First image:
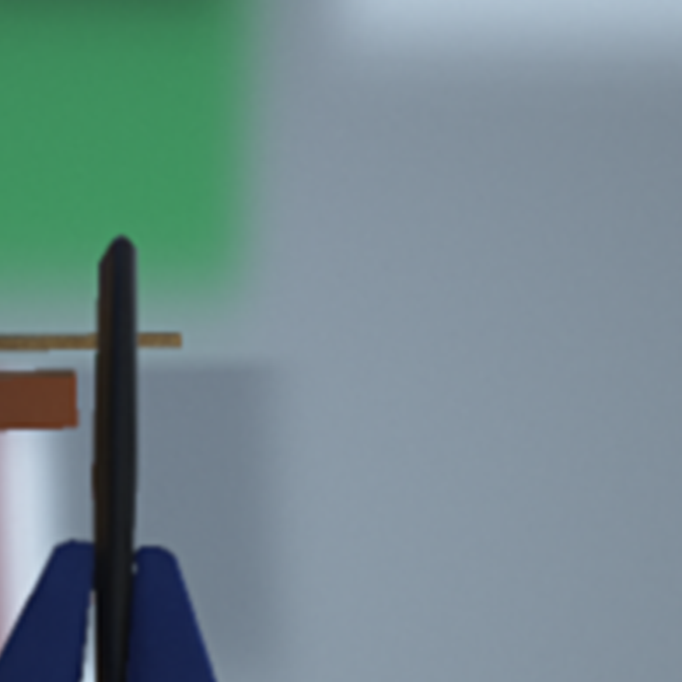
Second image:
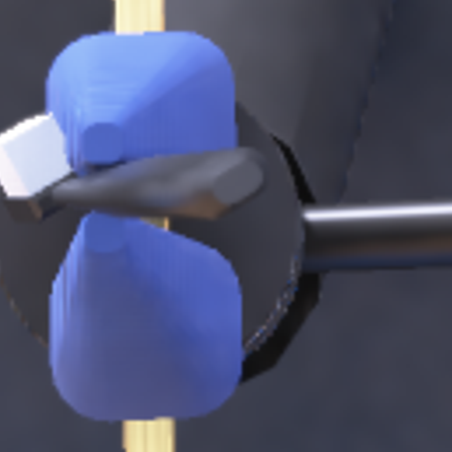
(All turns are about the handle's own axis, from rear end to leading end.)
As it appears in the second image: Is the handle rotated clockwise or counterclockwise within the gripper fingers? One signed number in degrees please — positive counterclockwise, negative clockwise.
29

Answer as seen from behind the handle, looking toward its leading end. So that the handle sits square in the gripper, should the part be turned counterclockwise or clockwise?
Counterclockwise

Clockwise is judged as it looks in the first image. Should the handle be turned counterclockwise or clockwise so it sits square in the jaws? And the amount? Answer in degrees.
Counterclockwise, 29°

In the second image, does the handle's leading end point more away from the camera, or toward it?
Toward
